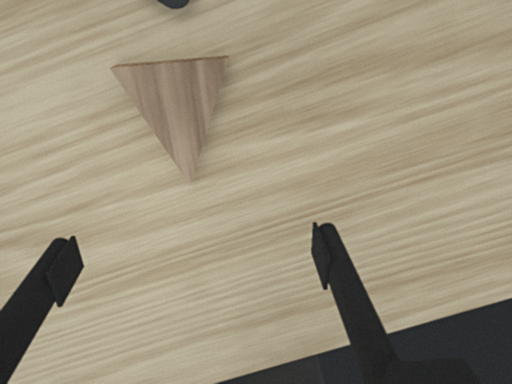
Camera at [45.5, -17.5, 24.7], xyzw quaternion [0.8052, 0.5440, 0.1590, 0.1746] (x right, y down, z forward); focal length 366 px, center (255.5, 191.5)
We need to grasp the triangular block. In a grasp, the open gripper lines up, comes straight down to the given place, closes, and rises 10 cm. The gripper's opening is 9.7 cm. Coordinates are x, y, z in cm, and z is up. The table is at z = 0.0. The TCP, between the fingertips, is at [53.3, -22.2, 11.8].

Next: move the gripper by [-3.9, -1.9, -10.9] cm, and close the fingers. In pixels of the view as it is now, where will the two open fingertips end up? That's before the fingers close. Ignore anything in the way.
[80, 112] and [232, 106]

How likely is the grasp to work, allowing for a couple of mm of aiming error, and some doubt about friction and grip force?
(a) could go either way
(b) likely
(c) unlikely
b

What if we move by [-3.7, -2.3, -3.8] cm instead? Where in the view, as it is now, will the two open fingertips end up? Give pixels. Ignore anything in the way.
[22, 160] and [229, 151]

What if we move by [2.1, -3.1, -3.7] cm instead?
[76, 258] and [256, 247]

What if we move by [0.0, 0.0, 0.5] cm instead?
[76, 258] and [313, 244]

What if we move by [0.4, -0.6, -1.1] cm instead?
[81, 246] and [296, 234]

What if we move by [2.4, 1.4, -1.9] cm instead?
[148, 254] and [344, 242]

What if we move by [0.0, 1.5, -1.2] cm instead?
[120, 223] and [337, 211]

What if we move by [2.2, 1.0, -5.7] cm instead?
[152, 214] and [318, 205]

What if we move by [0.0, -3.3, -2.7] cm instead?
[40, 240] and [238, 229]
